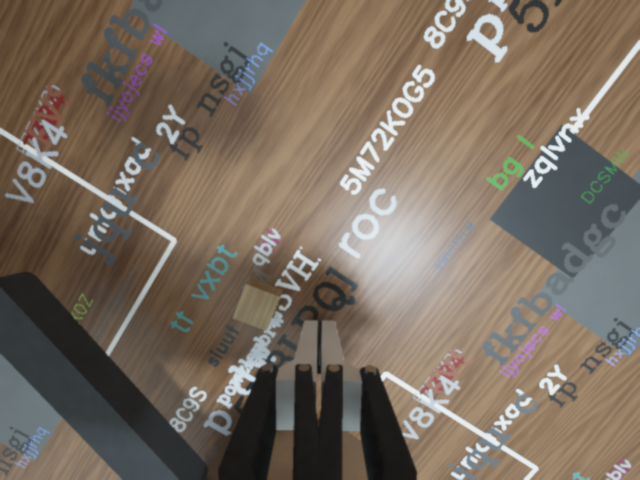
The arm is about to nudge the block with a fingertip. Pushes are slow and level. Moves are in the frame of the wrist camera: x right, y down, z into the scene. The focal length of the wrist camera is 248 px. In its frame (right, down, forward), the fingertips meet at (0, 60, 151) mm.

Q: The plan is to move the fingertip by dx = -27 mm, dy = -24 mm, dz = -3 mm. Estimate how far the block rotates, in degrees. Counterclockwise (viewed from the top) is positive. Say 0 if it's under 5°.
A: 21
